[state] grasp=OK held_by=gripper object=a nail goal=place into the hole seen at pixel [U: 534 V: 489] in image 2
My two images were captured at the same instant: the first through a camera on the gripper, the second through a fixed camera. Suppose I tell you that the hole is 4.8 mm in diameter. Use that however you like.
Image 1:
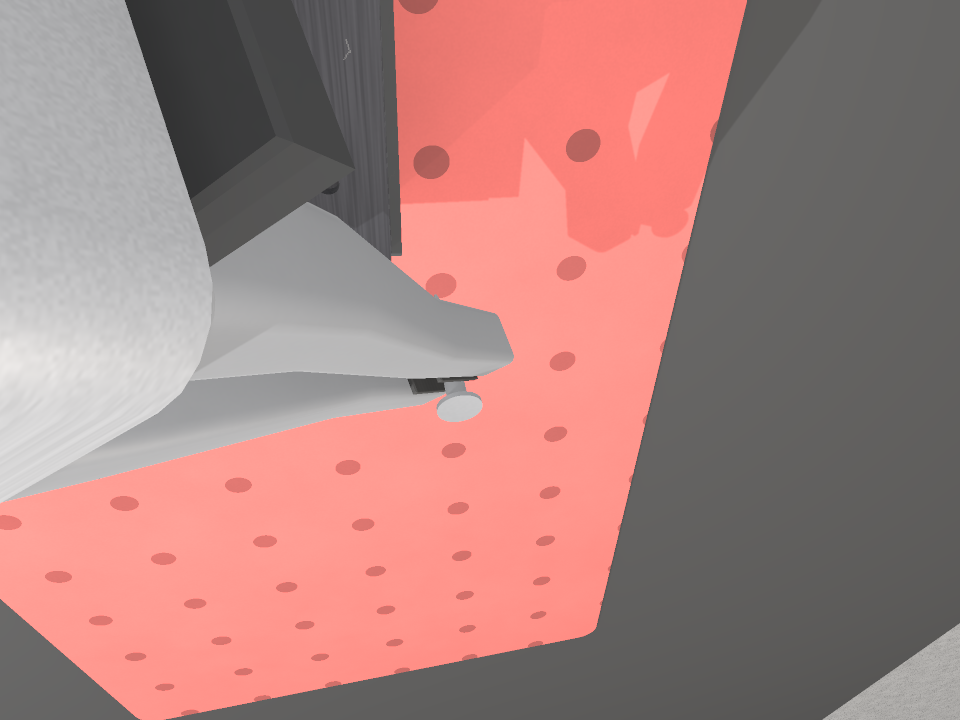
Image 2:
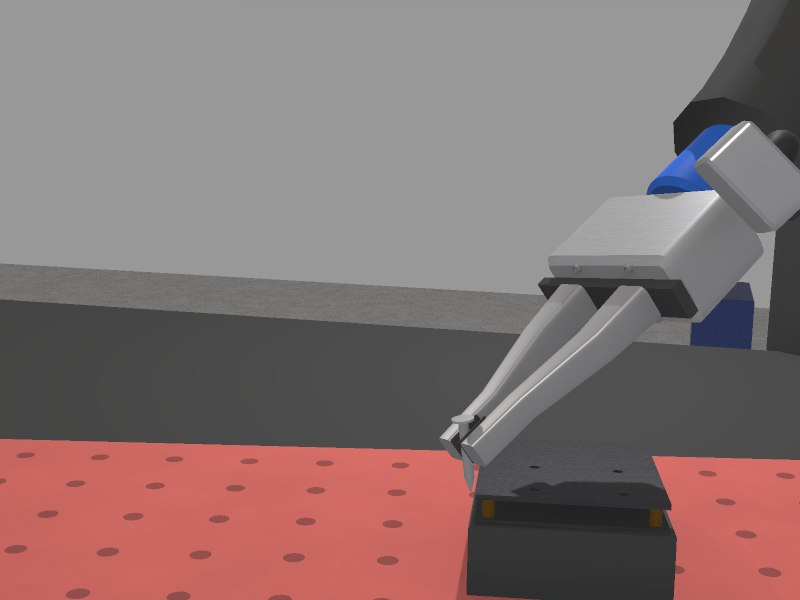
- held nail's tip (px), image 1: (435, 295)
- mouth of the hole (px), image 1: (327, 184)
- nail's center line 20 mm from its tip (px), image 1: (450, 363)
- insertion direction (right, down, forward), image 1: [-0.10, -0.70, 0.71]
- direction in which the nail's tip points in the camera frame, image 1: [-0.19, -0.78, 0.60]
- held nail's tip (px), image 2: (470, 491)
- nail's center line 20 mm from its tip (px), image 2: (465, 445)
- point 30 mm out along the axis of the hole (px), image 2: (537, 420)
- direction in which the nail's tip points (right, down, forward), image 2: [0.12, 0.97, 0.20]
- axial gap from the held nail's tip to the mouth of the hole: 0.0039 m
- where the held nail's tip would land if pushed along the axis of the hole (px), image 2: (470, 500)
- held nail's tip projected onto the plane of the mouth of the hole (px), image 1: (434, 284)

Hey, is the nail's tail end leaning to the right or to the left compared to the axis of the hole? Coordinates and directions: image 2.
left

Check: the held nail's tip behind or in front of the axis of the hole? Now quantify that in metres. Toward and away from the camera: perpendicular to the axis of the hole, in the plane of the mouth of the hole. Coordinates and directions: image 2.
0.0212 m in front

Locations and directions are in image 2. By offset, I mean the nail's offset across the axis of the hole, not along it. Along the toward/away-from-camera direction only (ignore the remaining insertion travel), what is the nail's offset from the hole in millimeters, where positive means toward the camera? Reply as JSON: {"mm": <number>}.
{"mm": 21.2}

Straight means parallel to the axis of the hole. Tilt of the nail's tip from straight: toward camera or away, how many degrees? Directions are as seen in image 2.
Away, 6°

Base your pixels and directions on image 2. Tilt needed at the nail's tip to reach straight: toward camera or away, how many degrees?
Toward, 6°

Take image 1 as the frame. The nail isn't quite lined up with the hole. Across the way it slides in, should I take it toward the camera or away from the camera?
toward

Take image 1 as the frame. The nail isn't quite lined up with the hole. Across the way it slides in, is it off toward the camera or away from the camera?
away
